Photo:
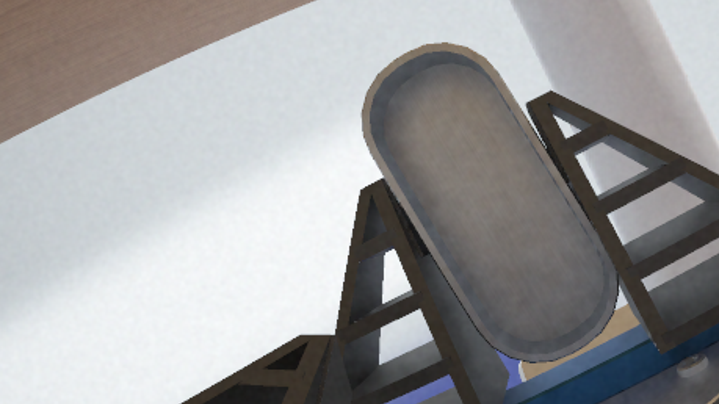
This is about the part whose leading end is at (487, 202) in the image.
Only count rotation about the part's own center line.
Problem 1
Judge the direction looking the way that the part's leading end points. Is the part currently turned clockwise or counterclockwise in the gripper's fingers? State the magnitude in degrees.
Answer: Clockwise, 4.5 degrees

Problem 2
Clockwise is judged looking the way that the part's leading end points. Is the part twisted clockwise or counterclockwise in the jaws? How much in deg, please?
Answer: Clockwise, 4.5 degrees

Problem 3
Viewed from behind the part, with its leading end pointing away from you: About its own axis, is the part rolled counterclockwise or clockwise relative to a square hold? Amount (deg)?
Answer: Clockwise, 4.5 degrees

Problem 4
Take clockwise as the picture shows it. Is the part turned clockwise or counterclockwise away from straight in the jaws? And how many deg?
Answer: Counterclockwise, 4.5 degrees
